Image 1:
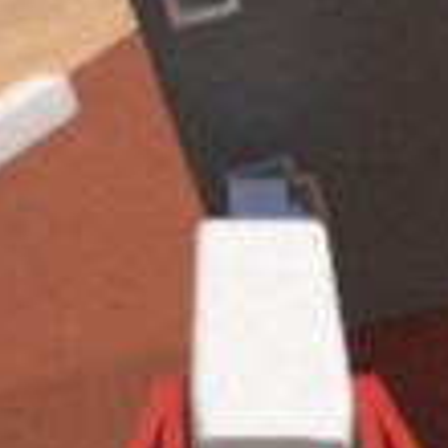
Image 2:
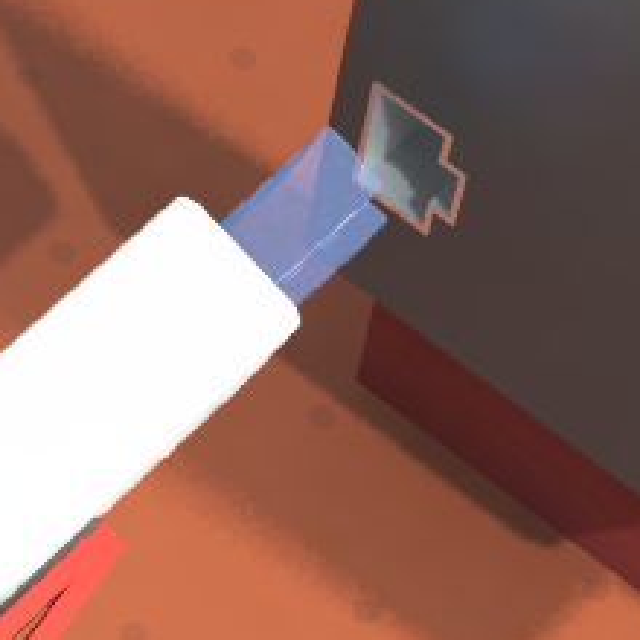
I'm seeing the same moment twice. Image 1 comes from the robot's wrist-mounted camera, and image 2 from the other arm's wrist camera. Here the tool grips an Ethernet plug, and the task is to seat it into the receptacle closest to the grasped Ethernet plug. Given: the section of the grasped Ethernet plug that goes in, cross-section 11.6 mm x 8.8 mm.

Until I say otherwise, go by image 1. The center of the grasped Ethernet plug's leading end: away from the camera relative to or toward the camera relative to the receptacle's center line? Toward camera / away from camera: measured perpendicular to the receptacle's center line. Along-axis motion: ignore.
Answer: toward
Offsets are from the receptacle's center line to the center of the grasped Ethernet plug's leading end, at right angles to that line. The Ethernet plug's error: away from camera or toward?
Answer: Toward the camera.
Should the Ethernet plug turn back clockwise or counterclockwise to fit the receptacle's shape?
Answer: counterclockwise
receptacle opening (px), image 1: (272, 211)
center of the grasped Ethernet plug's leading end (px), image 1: (257, 222)
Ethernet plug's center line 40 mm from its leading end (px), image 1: (267, 408)
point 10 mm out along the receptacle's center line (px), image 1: (275, 247)
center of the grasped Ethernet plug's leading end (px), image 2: (332, 183)
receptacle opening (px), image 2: (401, 159)
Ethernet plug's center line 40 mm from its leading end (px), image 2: (10, 473)
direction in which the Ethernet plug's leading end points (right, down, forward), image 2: [0.67, -0.64, 0.37]
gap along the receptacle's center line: 0.80 cm
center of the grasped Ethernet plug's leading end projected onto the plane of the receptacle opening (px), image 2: (393, 128)
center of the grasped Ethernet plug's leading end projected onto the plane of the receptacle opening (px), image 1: (255, 195)
